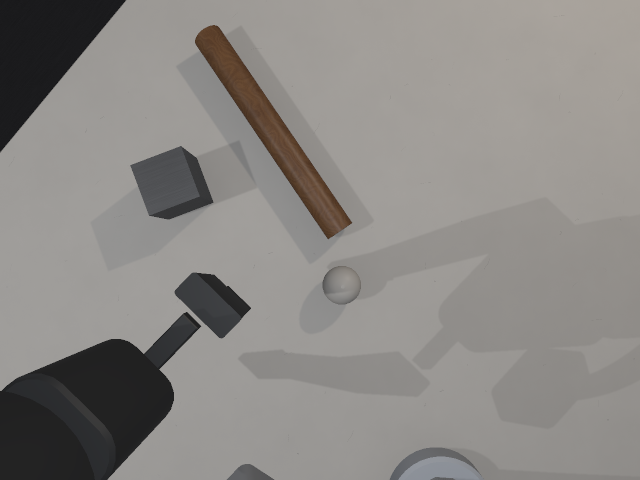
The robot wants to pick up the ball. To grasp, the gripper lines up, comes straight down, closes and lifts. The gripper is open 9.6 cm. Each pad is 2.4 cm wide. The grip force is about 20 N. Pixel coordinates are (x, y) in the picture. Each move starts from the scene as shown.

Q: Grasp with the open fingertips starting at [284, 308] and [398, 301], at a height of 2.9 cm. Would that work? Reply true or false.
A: false

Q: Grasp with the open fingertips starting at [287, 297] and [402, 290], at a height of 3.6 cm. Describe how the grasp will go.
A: The fingers miss it, and close on air.

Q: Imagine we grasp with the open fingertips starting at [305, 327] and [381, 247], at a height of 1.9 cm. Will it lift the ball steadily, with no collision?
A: Yes.

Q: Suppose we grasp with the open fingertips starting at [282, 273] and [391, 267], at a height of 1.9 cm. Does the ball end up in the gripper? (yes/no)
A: yes

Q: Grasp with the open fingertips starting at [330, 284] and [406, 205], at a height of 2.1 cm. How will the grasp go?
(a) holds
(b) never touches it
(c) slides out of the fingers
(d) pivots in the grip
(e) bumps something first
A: e

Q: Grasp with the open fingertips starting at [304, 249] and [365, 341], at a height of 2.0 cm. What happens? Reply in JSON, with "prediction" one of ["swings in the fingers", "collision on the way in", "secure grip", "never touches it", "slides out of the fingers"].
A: {"prediction": "secure grip"}

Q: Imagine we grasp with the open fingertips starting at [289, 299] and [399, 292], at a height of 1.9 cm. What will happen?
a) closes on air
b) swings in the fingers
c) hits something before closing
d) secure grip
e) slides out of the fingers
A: d

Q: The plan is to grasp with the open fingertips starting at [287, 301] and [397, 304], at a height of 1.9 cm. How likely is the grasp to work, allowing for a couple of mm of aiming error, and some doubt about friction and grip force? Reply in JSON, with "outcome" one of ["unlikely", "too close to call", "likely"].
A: {"outcome": "likely"}

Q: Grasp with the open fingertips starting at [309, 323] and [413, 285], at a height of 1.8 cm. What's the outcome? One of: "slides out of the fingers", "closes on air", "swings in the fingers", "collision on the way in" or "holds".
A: slides out of the fingers

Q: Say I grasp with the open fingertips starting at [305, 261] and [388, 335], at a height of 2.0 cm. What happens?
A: It's held firmly, and lifts cleanly.
